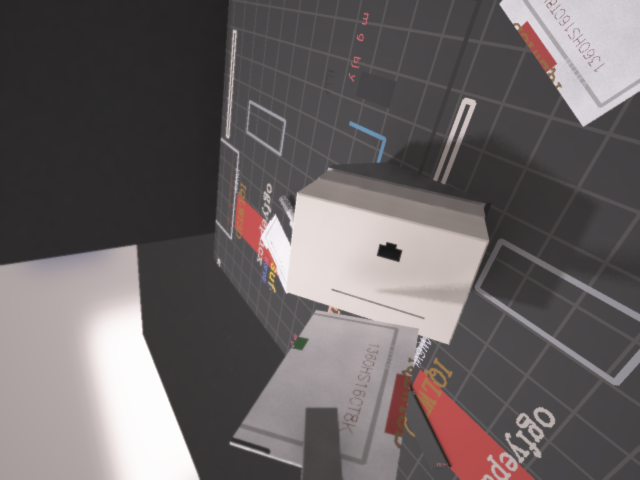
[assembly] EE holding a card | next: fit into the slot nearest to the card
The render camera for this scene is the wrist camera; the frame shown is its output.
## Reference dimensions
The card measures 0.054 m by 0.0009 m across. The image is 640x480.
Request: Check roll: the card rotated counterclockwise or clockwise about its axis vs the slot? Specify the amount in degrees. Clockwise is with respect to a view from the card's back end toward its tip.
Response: Counterclockwise, 10°

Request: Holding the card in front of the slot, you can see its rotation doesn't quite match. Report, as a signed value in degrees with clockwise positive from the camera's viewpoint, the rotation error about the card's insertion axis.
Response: -10 degrees

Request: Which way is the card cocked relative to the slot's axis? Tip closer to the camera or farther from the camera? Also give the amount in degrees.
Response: Farther, 1°

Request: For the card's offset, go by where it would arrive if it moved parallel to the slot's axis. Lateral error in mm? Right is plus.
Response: -2.6 mm

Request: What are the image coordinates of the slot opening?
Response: (376, 303)

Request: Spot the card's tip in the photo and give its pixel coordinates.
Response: (365, 319)

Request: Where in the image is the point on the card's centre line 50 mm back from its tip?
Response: (338, 386)

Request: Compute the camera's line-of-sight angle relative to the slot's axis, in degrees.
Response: 33°

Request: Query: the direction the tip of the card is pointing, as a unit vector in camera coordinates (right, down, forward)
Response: [0.33, -0.34, 0.88]

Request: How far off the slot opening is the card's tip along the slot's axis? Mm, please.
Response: 20.1 mm

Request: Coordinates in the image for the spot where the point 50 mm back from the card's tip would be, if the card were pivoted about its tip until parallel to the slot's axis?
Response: (338, 389)

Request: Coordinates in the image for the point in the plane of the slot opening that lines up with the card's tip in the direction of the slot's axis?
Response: (373, 299)

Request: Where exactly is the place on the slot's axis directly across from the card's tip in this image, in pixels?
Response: (369, 323)
